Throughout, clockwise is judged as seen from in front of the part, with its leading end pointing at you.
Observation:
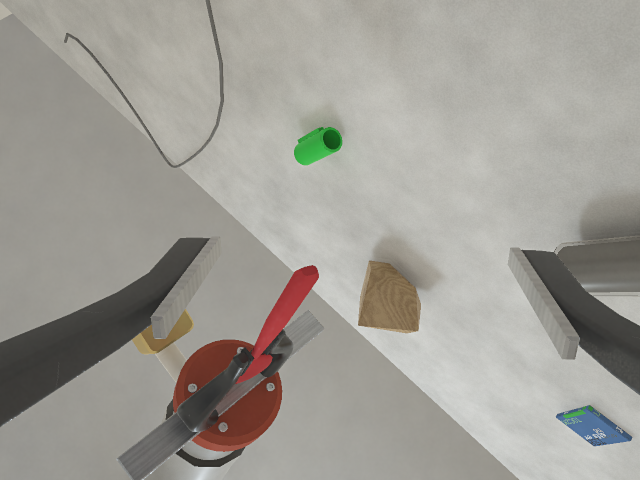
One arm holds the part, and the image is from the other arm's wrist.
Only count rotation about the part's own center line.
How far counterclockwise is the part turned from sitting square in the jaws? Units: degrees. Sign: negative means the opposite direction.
-21
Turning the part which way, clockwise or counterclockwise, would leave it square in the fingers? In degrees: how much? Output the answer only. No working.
counterclockwise, 21°
